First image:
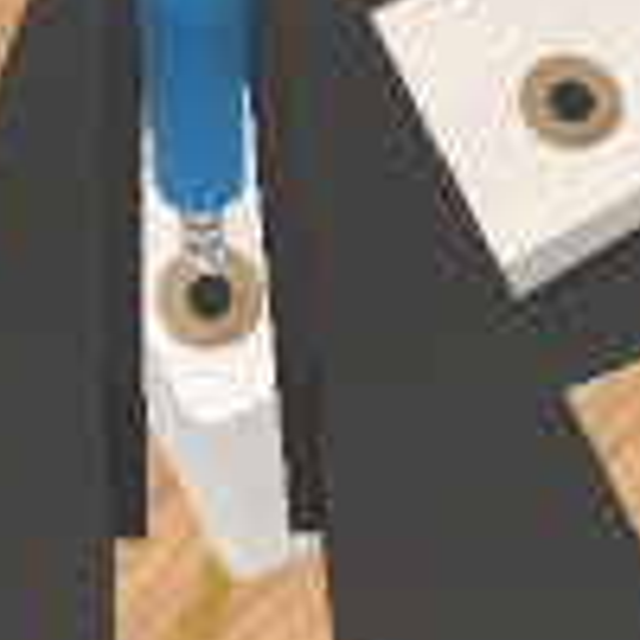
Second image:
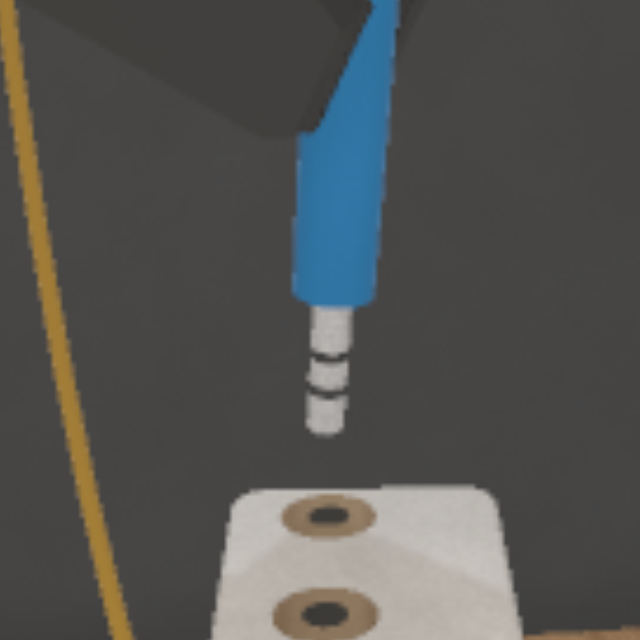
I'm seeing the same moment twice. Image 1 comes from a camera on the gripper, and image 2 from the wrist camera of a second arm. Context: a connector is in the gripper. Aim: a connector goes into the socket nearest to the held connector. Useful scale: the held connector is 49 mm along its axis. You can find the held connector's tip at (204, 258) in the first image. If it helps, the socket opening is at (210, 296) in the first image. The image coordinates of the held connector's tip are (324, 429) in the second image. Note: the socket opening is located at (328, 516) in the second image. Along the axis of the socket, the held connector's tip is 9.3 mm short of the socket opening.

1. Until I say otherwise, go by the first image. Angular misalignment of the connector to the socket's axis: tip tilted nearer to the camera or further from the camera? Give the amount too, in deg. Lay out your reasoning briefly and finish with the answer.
If it were straight, the connector would be seen about 21° from end-on
It's seen about 27° from end-on
Its tail end leans 27 - 21 = 6° further from the camera, so its tip points nearer to the camera
So: nearer, 6°

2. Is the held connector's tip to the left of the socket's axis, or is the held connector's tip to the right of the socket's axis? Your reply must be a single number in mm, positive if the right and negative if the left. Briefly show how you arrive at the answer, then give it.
Tip at (204, 258), socket at (210, 296)
Gap along the axis ≈ 9.3 mm
Pushed straight in, it lands at (211, 296)
Its miss has a component of 1.3 px to the right
Scale that way ≈ 11.5 px/mm
Offset = 1.3 / 11.5 = 0.1 mm
So: 0.1

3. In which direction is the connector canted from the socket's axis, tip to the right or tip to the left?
left

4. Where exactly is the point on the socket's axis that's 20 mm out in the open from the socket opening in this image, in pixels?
(193, 209)

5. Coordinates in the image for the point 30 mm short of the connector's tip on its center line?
(194, 57)

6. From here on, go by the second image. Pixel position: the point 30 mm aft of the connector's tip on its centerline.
(345, 105)

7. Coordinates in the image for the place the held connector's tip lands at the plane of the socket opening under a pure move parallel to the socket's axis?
(327, 516)

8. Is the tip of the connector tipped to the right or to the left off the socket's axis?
left

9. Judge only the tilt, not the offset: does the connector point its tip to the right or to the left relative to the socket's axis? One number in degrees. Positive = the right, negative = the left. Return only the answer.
-5
